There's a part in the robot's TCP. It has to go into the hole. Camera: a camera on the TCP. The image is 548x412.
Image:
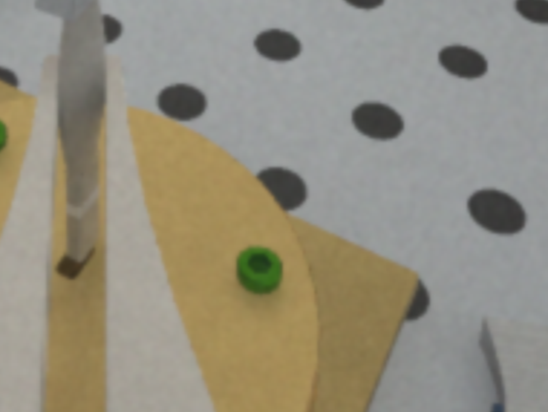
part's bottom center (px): (83, 245)
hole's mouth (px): (75, 259)
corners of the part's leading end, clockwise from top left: (84, 226), (101, 234), (81, 264), (64, 255)
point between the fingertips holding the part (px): (82, 69)
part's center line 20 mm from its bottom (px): (82, 137)
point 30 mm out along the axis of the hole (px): (73, 93)
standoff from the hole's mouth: 1 mm
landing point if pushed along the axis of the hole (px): (83, 248)
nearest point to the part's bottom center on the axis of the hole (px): (75, 256)

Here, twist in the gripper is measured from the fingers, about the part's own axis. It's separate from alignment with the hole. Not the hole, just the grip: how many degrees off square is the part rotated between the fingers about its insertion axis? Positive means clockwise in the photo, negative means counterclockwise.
30°

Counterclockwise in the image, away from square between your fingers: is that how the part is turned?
No

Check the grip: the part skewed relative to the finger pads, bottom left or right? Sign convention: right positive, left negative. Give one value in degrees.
0

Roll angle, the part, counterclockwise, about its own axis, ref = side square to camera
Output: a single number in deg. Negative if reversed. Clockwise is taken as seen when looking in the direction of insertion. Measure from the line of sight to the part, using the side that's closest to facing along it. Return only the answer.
-31
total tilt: 0°
